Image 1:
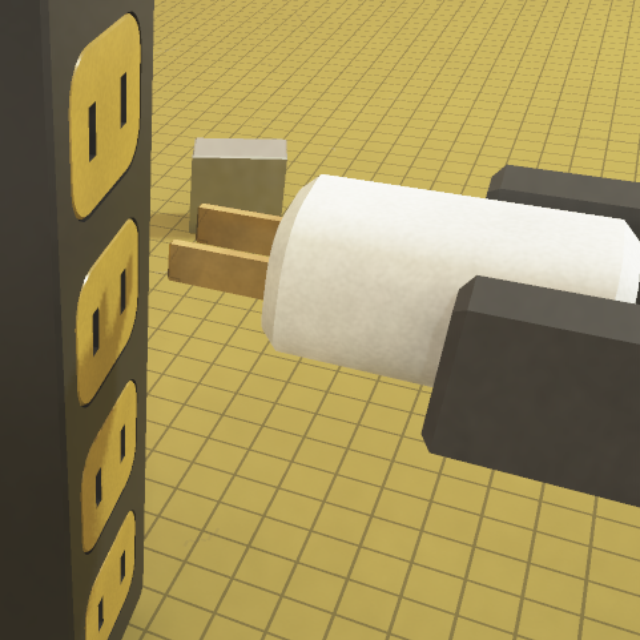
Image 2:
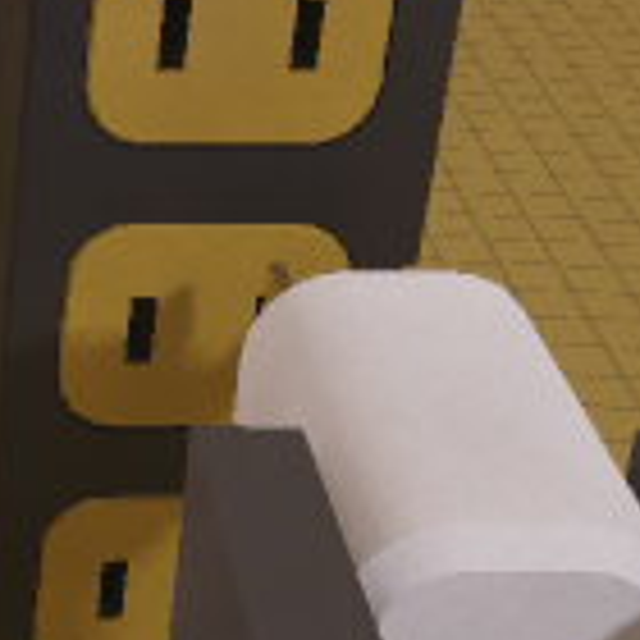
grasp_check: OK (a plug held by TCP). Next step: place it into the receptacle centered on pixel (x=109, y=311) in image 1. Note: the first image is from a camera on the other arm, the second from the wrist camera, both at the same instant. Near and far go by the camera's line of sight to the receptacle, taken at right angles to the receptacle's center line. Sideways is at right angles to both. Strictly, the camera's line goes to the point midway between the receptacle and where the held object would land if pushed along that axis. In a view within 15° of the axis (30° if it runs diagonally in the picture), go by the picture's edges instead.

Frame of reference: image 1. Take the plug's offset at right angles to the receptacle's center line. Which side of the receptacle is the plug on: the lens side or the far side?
the far side
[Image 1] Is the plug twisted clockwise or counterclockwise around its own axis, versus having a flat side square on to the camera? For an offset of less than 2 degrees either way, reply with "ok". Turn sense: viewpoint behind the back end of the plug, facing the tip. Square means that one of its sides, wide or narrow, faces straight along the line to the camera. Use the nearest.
Counterclockwise
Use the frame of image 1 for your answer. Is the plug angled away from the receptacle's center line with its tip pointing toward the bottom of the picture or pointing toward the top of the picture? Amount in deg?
Up, 3 degrees
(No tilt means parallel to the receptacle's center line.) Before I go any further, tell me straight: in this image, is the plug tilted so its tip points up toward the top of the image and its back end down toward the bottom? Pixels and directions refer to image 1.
Yes
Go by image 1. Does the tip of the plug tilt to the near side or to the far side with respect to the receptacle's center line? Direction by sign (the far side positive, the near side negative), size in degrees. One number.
+3
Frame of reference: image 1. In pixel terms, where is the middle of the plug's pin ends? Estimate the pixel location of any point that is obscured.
(183, 240)
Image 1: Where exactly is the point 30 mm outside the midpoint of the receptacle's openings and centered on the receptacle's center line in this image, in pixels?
(308, 344)
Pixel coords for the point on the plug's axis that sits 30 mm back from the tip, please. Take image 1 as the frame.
(386, 279)
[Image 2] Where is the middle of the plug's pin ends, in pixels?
(339, 291)
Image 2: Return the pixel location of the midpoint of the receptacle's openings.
(203, 329)
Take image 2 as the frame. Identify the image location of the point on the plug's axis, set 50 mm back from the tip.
(480, 606)
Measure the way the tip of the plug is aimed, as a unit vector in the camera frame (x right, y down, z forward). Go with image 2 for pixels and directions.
[0.00, -0.46, 0.89]
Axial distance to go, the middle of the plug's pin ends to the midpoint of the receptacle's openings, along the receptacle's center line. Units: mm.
8.6 mm
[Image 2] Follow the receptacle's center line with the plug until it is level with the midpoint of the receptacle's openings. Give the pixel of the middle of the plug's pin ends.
(314, 252)
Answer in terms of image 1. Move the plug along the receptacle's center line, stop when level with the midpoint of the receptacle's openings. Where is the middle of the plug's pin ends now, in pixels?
(130, 233)
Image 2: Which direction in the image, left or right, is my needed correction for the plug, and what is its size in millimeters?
Left, 13.1 mm
